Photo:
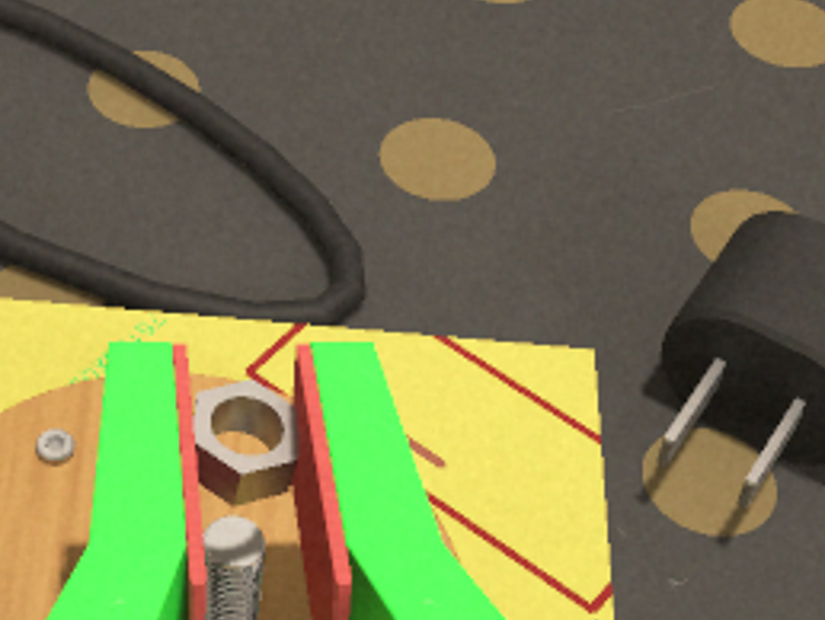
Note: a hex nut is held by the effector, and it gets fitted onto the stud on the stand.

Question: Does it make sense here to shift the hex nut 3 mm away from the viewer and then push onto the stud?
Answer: No. That move goes the wrong way. Tilt the hex nut's tail end 6° to the left and 2° toward the viewer, pivoting on its bottom. Move the hex nut 3 mm toward the viewer. Then guide it straight on.
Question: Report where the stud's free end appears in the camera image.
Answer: (234, 540)
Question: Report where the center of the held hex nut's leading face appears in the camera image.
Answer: (237, 460)
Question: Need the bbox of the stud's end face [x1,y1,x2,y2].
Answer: [203, 514, 265, 566]
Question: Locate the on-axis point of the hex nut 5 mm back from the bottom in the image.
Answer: (247, 426)
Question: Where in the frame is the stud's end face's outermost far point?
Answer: (236, 514)
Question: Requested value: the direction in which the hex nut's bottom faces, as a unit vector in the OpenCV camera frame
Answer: [-0.11, 0.72, 0.69]
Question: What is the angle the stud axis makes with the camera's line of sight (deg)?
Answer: 34°
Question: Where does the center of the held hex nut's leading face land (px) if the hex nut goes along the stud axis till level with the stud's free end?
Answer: (232, 517)
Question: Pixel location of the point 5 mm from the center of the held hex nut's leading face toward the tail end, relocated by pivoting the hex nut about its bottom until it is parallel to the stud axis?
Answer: (240, 427)
